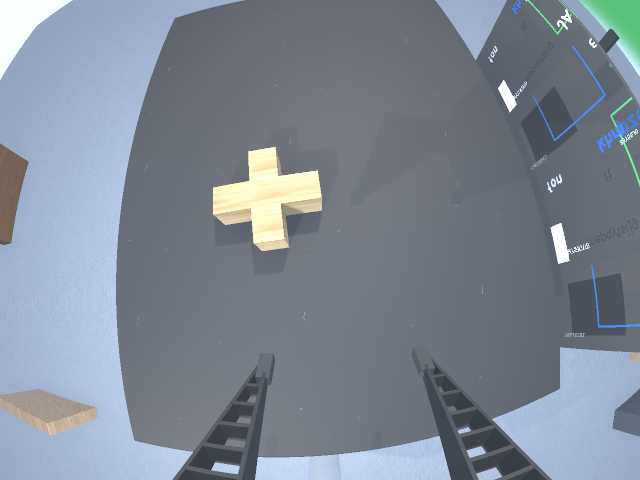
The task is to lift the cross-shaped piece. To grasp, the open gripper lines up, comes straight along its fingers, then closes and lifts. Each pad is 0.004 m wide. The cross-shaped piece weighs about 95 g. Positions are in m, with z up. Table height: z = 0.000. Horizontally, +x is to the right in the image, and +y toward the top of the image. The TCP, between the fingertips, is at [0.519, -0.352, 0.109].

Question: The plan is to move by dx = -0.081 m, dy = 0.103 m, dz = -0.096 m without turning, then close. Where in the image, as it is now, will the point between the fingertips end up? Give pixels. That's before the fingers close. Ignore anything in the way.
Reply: [251, 226]

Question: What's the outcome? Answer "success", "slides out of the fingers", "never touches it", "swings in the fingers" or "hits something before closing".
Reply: success
